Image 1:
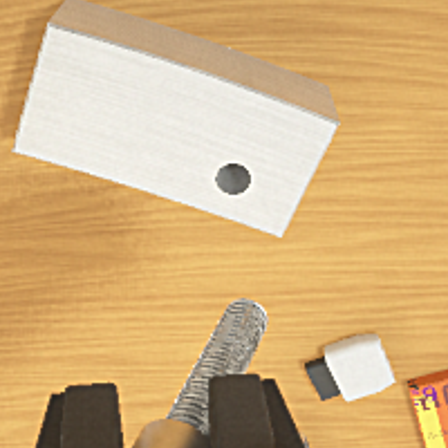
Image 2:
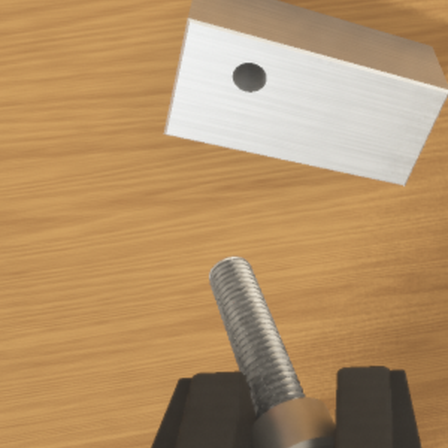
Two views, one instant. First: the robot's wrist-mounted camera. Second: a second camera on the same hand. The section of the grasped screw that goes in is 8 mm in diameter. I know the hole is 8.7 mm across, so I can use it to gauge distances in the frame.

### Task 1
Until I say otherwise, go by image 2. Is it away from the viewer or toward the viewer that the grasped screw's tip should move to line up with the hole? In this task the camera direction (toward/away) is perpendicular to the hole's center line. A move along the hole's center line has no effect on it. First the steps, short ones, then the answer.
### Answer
Image 2: tip at [229, 271], hole at [249, 77]
Image 1: tip at [247, 316], hole at [233, 179]
Let g be the gap along the axis, d the offset away from image 2's camera, and s the offset to the right in image 2
s ≈ -1.4 mm
In image 2 it looks 35.8 mm out along the axis: 0.48 g + 0.88 d + 0.01 s = 35.8
In image 1 it looks 23.9 mm out along the axis: 0.43 g - 0.88 d - 0.19 s = 23.9
Solving: g = 65.3 mm, d = 5.1 mm
Answer: toward
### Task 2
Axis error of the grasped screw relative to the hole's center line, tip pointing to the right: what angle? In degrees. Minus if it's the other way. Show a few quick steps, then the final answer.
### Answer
Tip at [229, 271]
30 mm back along its center line: [278, 400]
If it were straight, that would be at [218, 416]
The difference has a component of 58.5 px to the right
At about 6.83 px/mm, that's 58.5 / 6.83 = 8.6 mm
Its tail end leans asin(8.6 / 30) = 17° that way, so its tip points to the left
Answer: -17
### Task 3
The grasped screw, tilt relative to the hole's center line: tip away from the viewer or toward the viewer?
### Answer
away
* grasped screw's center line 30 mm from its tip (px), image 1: [190, 428]
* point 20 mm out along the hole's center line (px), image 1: [233, 217]
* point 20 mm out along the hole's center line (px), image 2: [247, 119]
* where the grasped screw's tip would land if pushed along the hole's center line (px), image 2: [243, 93]
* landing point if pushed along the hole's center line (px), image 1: [243, 162]
